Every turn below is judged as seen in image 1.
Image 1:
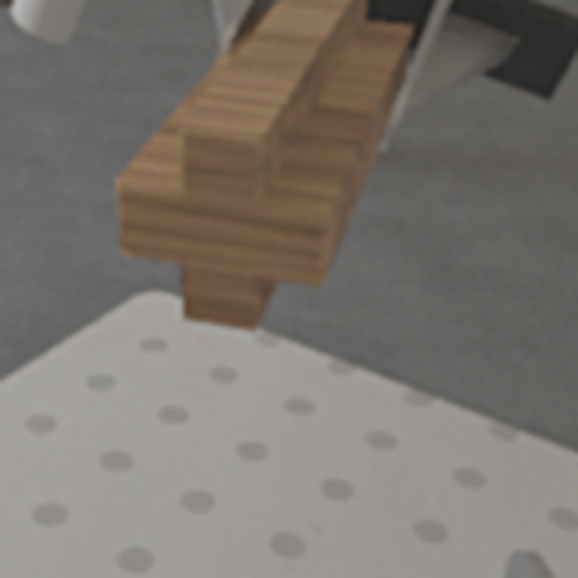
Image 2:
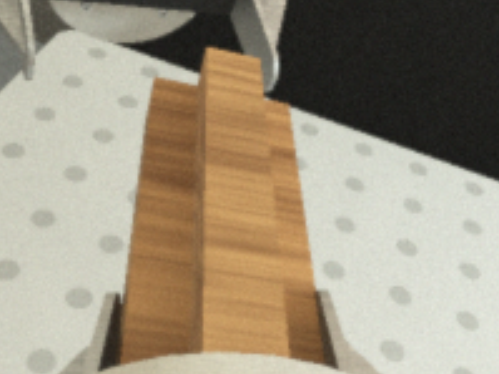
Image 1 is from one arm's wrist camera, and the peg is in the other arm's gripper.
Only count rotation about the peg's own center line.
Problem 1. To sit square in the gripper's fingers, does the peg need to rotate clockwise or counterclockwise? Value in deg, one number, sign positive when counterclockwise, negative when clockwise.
-14
